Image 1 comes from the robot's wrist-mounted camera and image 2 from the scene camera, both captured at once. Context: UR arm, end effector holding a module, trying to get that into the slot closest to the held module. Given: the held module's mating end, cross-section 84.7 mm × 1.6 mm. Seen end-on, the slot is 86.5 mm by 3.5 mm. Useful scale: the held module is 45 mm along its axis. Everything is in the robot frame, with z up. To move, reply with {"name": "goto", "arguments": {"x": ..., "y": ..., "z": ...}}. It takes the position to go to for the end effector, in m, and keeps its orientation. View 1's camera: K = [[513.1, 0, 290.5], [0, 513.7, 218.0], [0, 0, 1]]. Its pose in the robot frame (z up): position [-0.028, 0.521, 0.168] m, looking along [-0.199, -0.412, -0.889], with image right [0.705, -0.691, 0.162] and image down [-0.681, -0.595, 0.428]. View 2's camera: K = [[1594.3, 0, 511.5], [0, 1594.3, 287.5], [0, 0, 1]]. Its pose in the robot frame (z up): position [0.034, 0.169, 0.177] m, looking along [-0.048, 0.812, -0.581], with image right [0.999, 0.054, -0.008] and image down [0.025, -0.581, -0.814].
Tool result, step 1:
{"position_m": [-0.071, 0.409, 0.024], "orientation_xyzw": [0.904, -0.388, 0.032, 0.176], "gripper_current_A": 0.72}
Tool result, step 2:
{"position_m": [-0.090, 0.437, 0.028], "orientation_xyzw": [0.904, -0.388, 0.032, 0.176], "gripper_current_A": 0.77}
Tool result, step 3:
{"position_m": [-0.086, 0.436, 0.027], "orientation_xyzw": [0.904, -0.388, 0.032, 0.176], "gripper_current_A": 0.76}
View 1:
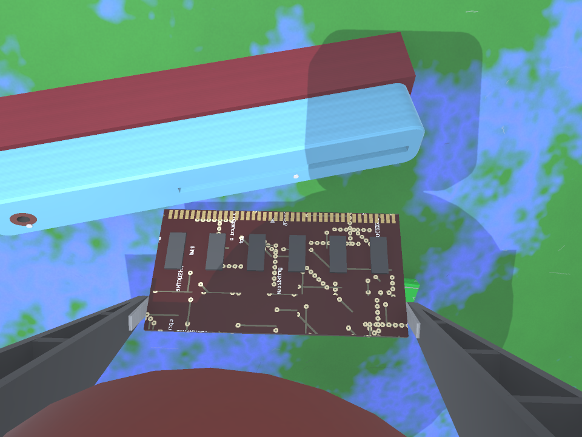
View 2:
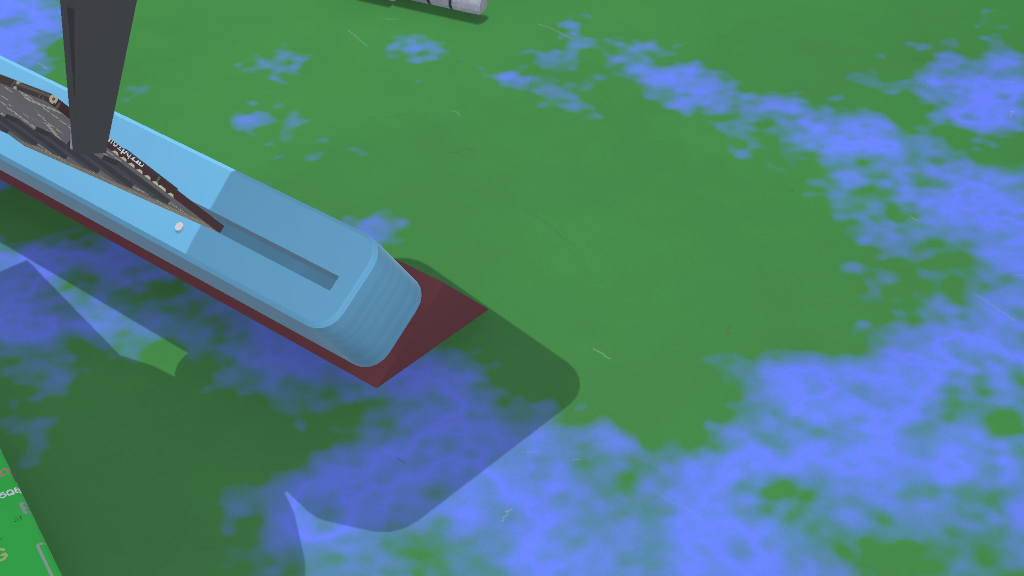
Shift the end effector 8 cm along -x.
{"name": "goto", "arguments": {"x": -0.166, "y": 0.436, "z": 0.027}}
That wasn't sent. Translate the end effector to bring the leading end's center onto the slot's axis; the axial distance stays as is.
{"name": "goto", "arguments": {"x": -0.077, "y": 0.434, "z": 0.030}}
